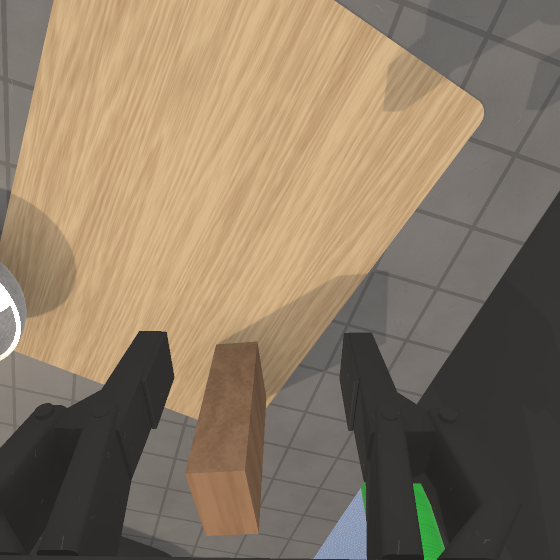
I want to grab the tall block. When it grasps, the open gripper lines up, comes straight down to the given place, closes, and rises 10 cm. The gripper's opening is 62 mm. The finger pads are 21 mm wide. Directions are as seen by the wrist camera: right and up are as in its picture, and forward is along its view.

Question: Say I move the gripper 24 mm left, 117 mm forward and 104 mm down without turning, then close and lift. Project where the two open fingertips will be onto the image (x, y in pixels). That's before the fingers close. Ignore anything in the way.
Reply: [183, 479] and [277, 480]

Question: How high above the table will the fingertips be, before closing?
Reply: 77 mm

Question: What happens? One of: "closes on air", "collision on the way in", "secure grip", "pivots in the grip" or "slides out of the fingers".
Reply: secure grip

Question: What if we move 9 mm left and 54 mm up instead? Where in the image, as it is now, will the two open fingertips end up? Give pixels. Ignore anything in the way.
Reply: [146, 207] and [316, 207]

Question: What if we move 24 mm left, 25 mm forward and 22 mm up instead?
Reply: [130, 291] and [275, 292]

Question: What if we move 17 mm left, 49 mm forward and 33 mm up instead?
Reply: [162, 267] and [289, 268]
